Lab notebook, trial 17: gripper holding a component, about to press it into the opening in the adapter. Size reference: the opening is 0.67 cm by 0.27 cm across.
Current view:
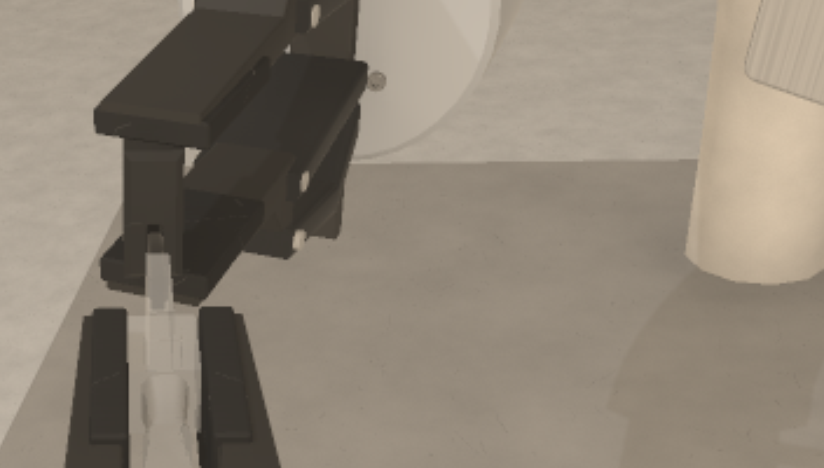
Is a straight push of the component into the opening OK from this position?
Yes. It's lined up and straight, so guide it straight in.
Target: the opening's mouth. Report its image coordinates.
(154, 241)
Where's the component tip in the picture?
(155, 247)
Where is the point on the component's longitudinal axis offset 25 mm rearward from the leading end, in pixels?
(159, 314)
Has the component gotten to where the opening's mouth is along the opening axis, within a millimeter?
no
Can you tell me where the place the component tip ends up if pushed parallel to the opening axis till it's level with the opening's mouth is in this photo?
(154, 241)
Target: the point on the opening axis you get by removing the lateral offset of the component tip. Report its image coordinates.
(155, 247)
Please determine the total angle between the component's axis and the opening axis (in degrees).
0
